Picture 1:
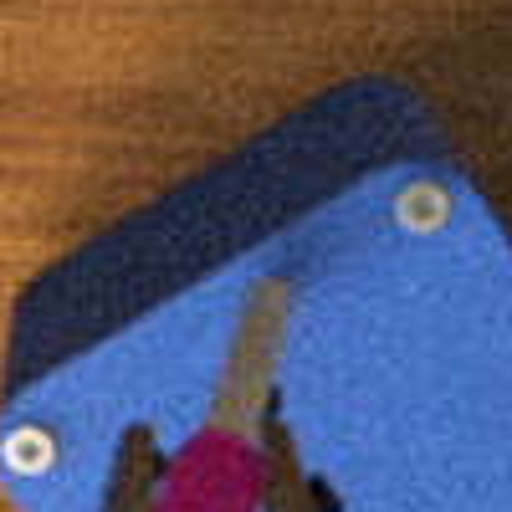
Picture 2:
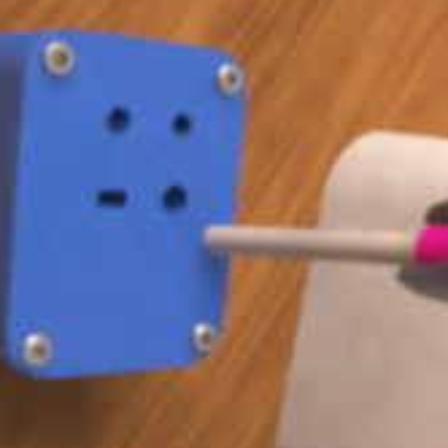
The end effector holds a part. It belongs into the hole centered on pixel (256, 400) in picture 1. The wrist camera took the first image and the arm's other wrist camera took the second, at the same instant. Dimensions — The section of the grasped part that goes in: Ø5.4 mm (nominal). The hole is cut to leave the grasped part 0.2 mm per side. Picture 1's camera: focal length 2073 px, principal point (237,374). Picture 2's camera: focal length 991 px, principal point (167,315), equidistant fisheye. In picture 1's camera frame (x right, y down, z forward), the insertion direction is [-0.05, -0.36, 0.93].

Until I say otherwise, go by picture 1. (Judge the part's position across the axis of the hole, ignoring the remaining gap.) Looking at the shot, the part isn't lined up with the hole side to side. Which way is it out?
Right

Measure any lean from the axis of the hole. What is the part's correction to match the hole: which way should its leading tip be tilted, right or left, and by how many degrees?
Left, 9 degrees

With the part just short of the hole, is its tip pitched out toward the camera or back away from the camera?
Back away from the camera

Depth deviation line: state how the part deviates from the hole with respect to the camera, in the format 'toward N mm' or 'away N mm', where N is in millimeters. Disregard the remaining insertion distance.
toward 12 mm
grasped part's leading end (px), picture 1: (267,299)
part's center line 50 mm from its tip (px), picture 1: (215,477)
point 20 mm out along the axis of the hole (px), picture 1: (268,474)
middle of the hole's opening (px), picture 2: (174,200)
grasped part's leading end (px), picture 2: (212,239)
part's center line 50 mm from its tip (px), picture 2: (434,251)
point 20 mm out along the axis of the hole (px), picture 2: (245,214)
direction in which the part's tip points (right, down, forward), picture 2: [-0.68, -0.09, 0.73]
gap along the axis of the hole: 1 mm
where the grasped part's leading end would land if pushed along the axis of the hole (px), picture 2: (210,239)
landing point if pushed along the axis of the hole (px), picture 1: (267,297)

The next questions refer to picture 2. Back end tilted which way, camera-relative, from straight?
Away from the camera.

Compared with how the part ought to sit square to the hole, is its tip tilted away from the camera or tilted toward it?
Toward it
